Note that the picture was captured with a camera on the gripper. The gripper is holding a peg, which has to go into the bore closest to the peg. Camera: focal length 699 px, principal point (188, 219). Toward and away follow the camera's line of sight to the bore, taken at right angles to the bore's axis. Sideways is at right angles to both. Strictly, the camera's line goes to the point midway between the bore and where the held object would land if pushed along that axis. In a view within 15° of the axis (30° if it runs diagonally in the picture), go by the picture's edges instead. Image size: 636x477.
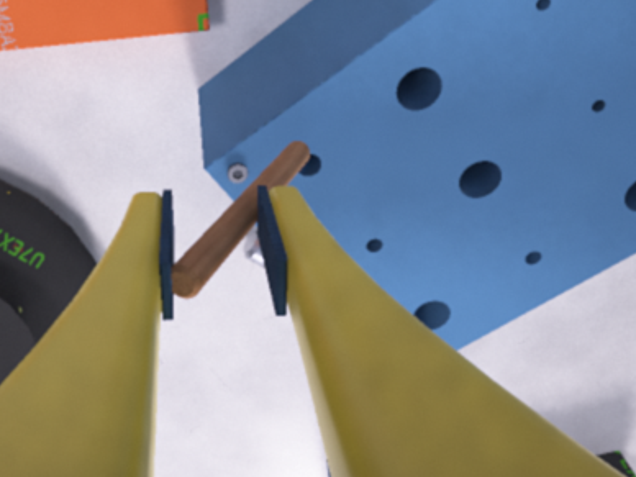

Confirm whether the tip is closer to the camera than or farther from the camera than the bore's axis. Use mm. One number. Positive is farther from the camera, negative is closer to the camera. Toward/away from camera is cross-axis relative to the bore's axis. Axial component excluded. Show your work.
Tip at (298, 151), bore at (309, 165)
Gap along the axis ≈ 10.3 mm
Pushed straight in, it lands at (291, 131)
Its miss has a component of 37.8 px closer to the camera
Scale that way ≈ 3.97 px/mm
Offset = 37.8 / 3.97 = 9.5 mm
=> -9.5

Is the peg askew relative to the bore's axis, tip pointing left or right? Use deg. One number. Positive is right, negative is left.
19

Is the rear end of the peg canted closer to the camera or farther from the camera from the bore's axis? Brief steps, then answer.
Tip at (298, 151)
50 mm back along its center line: (211, 249)
If it were straight, that would be at (350, 299)
The difference has a component of 71.9 px closer to the camera
At about 5.51 px/mm, that's 71.9 / 5.51 = 13.0 mm
Its rear end leans asin(13.0 / 50) = 15° that way, so its tip points farther from the camera
=> Closer
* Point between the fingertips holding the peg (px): (215, 211)
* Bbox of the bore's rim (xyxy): [296, 153, 321, 176]
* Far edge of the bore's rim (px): (312, 175)
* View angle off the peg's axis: 23°
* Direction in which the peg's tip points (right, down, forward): [0.39, -0.37, 0.84]
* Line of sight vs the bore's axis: 29°
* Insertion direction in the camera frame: [-0.02, -0.52, 0.86]
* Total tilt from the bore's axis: 25°
